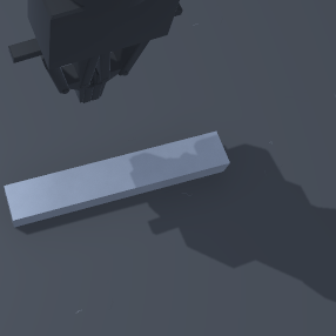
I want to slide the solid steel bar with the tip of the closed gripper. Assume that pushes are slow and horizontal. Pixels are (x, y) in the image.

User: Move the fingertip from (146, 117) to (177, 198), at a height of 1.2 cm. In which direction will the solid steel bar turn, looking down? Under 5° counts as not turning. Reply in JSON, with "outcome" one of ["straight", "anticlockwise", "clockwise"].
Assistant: {"outcome": "clockwise"}
